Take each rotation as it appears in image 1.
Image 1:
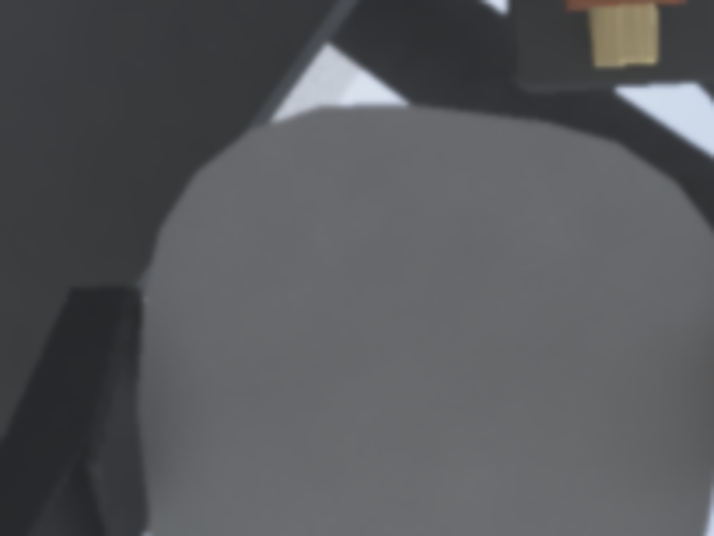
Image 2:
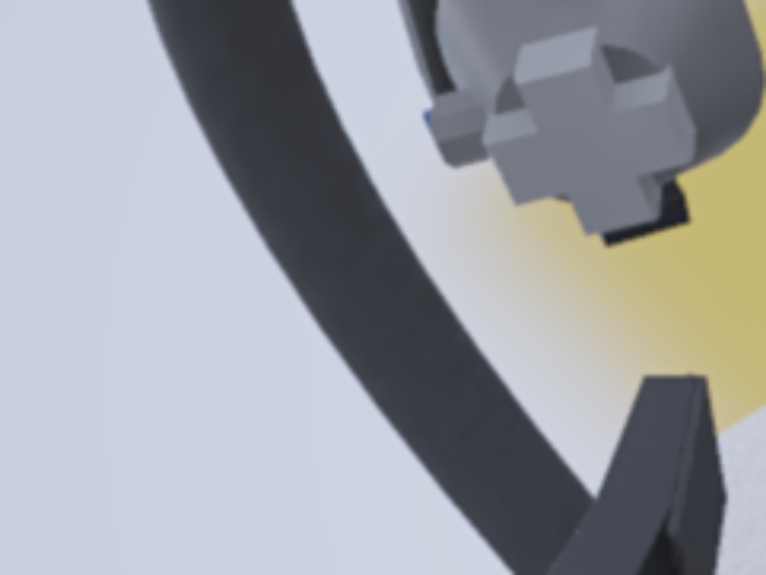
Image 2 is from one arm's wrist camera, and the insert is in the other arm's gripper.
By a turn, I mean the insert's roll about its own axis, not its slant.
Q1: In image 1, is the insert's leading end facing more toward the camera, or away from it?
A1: away

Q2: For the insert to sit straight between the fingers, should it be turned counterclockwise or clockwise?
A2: counterclockwise

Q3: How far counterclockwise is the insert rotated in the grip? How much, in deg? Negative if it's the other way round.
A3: -10

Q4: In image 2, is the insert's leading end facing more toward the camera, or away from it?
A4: toward
